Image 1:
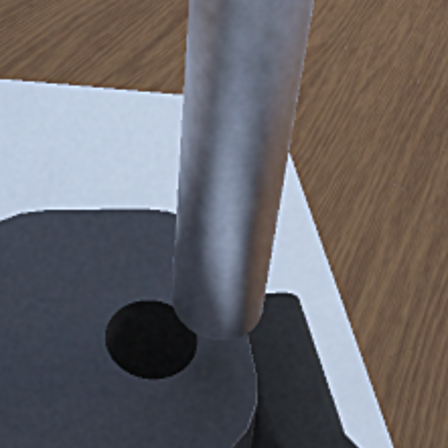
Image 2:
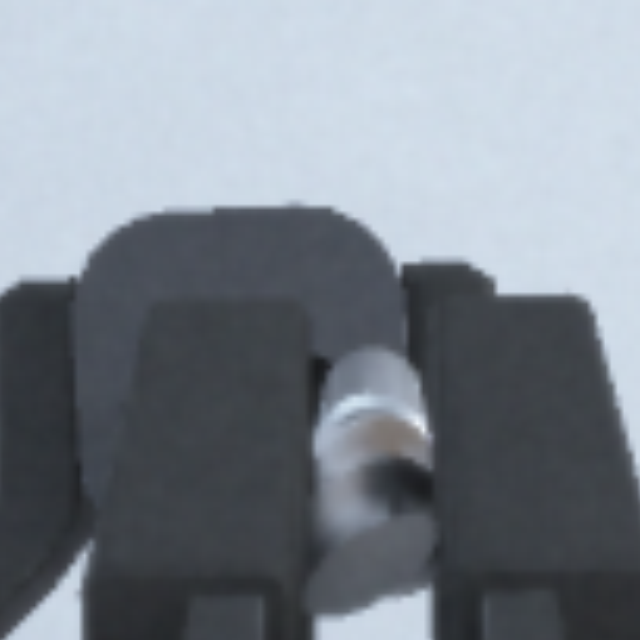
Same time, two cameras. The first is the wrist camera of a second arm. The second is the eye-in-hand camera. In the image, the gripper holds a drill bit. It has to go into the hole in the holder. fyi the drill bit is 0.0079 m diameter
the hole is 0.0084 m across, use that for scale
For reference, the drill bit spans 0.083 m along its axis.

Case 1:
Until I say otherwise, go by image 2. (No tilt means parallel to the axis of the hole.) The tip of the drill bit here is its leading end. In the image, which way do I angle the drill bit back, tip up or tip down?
Tip down
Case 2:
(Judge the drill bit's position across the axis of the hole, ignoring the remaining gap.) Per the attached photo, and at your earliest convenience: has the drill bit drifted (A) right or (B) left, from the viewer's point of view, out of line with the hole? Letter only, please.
A
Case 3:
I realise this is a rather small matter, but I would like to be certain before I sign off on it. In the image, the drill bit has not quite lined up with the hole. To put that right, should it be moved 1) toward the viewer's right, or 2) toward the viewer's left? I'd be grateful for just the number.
2
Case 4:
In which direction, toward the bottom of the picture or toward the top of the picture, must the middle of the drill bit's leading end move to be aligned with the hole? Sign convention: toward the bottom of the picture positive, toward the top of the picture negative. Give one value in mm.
1
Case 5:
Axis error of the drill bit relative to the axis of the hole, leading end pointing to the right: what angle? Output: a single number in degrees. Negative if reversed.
0.1
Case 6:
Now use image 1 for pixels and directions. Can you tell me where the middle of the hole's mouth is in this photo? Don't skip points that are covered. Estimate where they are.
(150, 337)
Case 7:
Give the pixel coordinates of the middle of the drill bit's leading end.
(216, 304)
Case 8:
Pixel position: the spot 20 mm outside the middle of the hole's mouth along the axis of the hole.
(156, 166)
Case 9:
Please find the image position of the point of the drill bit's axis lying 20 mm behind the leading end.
(234, 142)
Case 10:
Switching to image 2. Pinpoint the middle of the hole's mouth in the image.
(303, 403)
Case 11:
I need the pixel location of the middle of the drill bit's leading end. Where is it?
(372, 396)
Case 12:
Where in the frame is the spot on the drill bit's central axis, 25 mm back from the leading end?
(371, 432)
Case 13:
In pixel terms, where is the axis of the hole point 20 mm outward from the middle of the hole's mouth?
(296, 402)
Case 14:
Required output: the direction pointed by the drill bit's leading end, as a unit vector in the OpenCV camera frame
[0.01, -0.11, 0.99]
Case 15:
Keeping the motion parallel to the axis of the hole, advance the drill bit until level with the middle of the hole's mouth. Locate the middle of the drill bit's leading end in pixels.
(372, 396)
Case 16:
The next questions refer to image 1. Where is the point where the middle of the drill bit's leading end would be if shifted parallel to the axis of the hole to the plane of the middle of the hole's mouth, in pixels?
(213, 333)
